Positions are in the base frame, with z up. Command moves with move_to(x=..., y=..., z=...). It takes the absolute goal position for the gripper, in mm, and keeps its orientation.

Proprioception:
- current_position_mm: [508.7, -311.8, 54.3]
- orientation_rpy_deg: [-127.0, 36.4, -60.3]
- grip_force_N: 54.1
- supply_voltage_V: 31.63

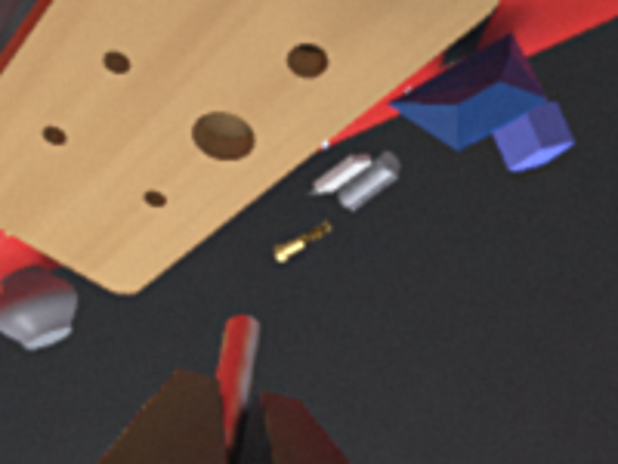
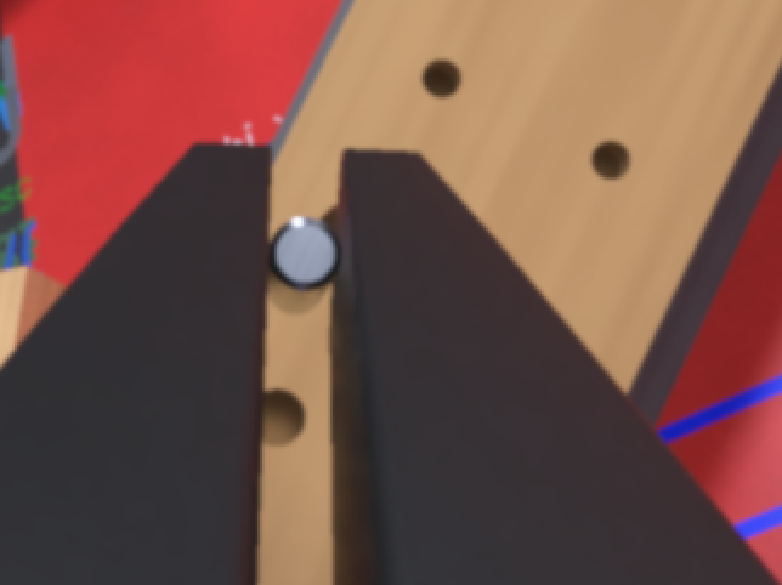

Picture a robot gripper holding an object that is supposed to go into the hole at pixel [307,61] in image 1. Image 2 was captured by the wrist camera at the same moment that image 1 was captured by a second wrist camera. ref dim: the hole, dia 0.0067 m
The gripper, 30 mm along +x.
move_to(x=538.7, y=-311.8, z=54.3)
